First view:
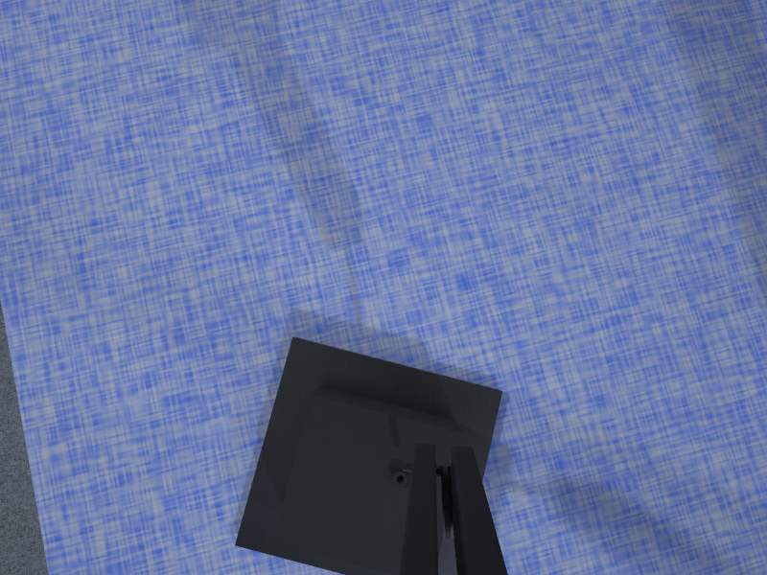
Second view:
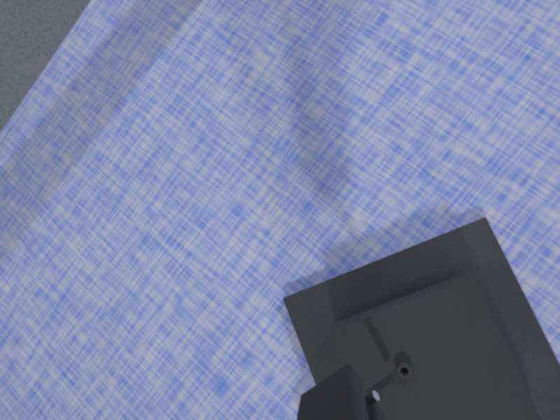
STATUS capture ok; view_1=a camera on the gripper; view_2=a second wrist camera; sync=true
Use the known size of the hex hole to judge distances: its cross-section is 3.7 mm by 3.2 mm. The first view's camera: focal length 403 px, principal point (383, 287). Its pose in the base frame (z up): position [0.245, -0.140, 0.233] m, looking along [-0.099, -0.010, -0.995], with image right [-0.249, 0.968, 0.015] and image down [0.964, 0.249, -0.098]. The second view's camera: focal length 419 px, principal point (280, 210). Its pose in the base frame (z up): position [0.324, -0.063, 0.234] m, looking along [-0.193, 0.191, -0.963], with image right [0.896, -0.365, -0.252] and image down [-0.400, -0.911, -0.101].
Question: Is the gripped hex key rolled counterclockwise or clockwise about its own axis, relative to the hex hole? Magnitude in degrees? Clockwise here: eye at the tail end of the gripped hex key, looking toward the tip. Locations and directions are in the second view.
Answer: Hard to tell from this view: probably between 7° clockwise and 22° counterclockwise. I'd look again from closer, or from another side.
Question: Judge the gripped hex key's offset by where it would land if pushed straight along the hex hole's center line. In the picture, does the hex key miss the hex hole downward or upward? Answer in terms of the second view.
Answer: It misses downward in the picture.
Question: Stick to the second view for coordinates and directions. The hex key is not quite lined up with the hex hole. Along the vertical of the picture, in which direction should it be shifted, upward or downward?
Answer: Upward
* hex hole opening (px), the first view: (400, 479)
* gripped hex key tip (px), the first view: (404, 467)
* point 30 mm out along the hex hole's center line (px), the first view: (404, 508)
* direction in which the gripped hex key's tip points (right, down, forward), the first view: [-0.21, 0.37, 0.90]
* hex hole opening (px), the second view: (404, 371)
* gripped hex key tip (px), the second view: (390, 377)
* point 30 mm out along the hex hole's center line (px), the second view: (407, 393)
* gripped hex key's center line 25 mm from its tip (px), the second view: (367, 394)
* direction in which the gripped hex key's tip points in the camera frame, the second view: [0.57, 0.08, 0.82]
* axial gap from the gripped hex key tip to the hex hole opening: 0.2 cm
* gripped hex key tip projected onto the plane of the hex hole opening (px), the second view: (390, 376)
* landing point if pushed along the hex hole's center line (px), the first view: (403, 465)
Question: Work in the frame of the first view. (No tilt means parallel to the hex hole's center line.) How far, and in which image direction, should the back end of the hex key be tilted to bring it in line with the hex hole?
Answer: 14° to the left
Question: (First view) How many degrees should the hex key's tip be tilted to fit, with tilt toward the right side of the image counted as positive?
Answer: 14°
